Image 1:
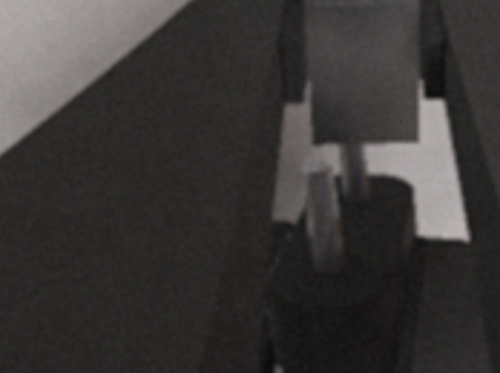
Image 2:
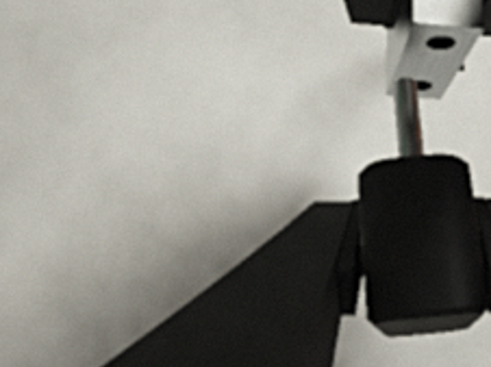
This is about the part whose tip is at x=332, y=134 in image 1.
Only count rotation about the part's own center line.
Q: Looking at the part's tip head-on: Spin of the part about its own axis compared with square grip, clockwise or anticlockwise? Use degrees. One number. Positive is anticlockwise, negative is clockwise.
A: 0
